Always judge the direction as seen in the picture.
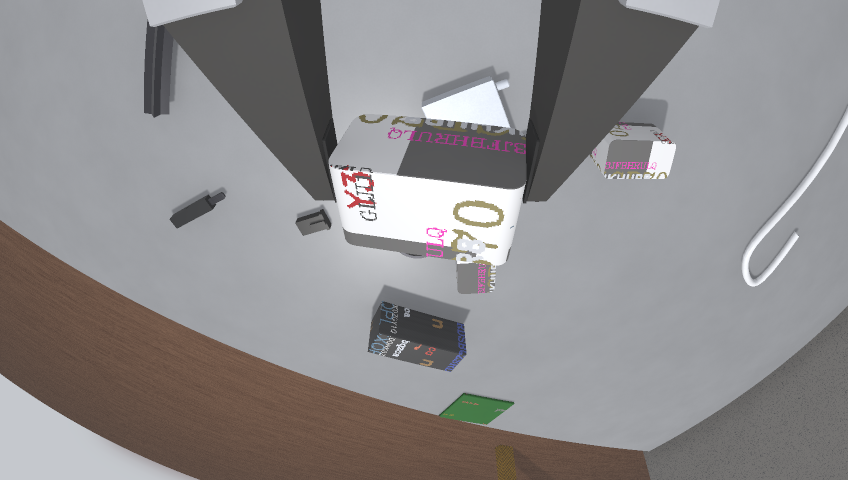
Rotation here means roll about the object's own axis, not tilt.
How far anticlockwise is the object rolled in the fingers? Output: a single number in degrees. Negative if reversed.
-10.2

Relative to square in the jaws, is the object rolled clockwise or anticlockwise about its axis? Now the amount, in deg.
Clockwise, 10.2°
